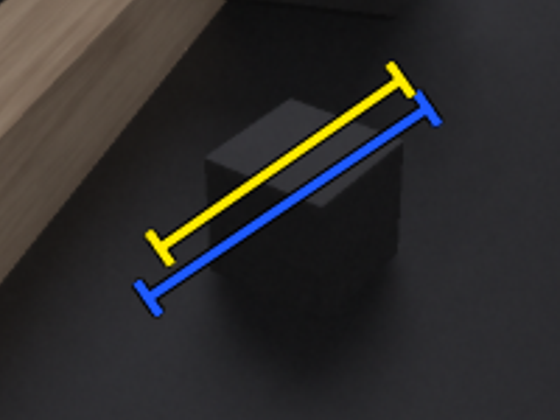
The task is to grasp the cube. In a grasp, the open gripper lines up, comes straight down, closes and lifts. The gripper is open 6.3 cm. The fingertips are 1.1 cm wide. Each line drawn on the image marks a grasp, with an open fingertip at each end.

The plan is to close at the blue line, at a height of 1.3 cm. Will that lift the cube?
Yes.
